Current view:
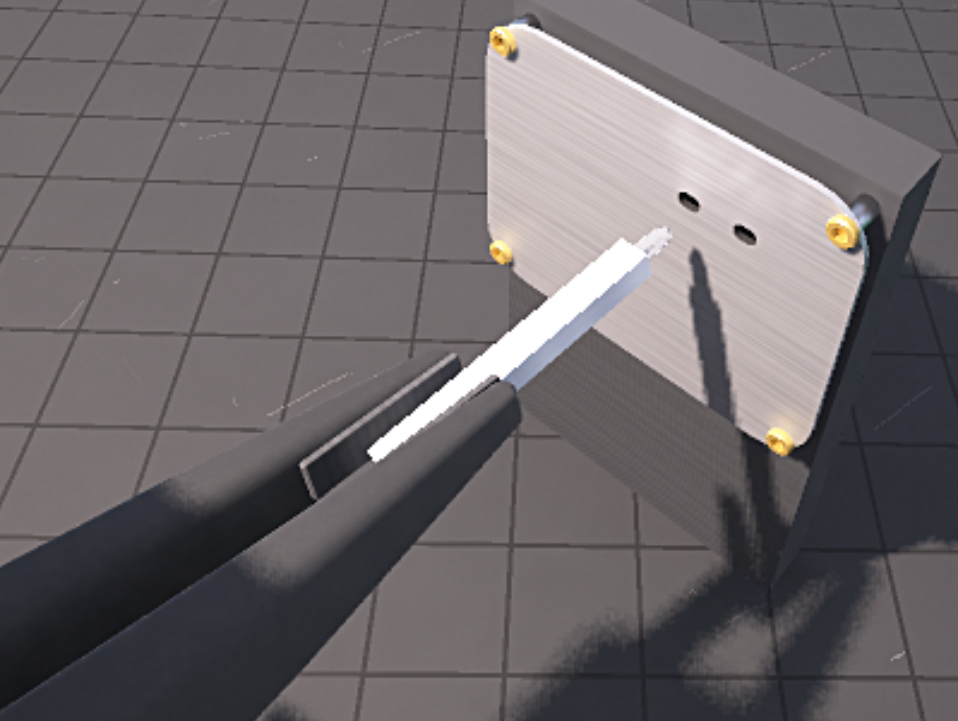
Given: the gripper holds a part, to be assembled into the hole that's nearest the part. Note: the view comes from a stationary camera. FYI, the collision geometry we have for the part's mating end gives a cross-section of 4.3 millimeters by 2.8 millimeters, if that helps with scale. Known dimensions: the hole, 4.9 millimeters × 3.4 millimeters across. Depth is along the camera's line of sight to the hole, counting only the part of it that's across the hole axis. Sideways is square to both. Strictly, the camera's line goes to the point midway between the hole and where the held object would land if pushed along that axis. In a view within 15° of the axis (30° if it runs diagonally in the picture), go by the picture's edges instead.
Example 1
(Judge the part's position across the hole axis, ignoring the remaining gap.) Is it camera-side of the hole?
No.
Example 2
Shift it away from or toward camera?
Toward
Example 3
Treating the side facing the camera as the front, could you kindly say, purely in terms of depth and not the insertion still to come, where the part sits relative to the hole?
Behind it
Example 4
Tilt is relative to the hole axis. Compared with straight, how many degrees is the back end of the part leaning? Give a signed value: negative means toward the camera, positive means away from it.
+13.2°
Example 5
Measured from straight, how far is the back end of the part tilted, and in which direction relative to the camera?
13.2°, away from the camera
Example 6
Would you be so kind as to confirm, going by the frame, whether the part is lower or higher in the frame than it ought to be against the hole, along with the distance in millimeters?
Lower, 1.5 mm
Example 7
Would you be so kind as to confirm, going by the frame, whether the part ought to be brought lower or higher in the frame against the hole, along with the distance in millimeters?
Higher, 1.5 mm
